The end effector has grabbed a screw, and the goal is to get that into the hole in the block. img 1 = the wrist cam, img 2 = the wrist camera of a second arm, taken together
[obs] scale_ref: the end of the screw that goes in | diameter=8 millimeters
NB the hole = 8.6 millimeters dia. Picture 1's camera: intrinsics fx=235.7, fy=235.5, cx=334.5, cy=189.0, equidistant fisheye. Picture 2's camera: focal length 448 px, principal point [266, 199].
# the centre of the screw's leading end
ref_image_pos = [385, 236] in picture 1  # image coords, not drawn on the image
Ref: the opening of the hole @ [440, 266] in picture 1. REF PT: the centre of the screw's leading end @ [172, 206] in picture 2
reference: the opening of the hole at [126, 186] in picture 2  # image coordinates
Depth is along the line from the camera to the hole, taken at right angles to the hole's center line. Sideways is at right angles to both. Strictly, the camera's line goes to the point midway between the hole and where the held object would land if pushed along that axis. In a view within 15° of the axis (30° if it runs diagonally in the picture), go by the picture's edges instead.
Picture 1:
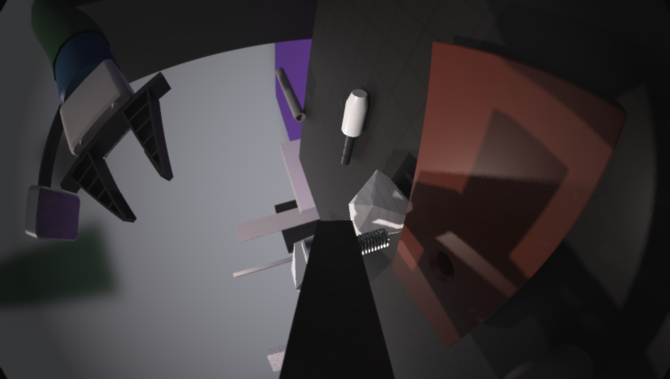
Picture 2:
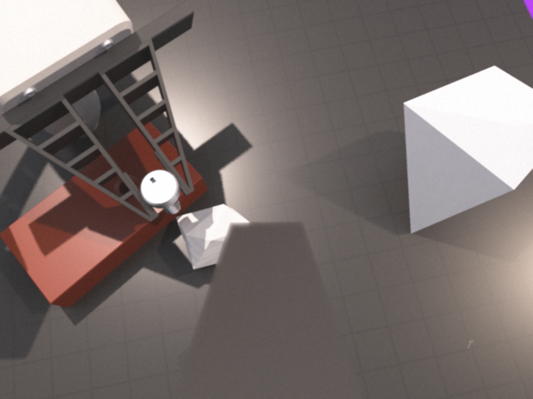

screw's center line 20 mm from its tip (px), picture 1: [336, 251]
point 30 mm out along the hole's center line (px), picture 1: [354, 309]
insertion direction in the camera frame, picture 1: [0.92, -0.26, 0.29]
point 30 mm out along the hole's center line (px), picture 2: [104, 161]
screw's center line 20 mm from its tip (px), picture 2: [164, 194]
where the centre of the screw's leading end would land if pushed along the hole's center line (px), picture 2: [174, 209]
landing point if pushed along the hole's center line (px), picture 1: [394, 233]

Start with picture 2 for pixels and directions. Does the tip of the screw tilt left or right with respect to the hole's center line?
left

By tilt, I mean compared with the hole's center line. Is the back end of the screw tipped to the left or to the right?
right

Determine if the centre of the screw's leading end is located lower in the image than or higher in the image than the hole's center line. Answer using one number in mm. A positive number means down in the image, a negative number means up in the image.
+12.1

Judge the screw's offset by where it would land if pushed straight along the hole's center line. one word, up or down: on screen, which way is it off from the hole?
down

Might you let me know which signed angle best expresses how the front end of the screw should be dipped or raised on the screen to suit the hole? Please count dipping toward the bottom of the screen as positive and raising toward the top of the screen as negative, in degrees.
+2.7°

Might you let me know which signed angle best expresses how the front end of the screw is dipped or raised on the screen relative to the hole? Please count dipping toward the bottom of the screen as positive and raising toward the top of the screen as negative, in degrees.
-2.7°
